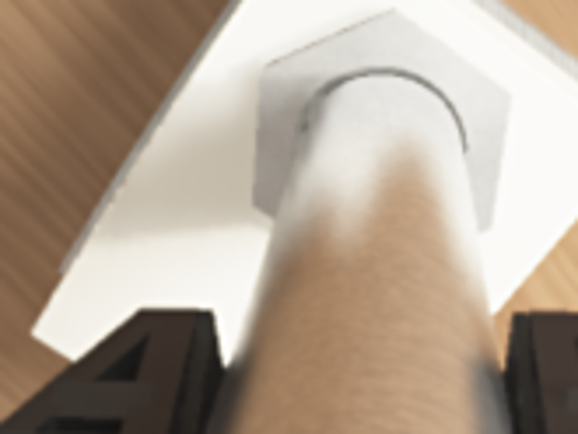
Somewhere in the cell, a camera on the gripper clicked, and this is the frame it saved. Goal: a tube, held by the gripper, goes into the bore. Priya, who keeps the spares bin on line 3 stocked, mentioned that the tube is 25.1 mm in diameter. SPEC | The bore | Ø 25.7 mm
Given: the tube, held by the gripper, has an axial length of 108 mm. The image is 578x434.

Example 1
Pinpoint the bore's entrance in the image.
(379, 150)

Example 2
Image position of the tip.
(381, 152)

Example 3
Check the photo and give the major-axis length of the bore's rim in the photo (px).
159 px

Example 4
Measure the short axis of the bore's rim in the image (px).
151 px

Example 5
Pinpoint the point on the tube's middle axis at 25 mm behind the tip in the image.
(377, 204)

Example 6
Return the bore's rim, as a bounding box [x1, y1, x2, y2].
[300, 73, 459, 224]

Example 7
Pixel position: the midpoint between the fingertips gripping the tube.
(363, 362)

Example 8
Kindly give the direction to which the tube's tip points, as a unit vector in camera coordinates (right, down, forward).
[0.03, -0.47, 0.88]

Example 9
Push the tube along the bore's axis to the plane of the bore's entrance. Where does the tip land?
(382, 145)

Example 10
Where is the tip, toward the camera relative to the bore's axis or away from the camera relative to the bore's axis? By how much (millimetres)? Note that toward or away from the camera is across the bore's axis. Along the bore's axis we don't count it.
toward, 0.9 mm
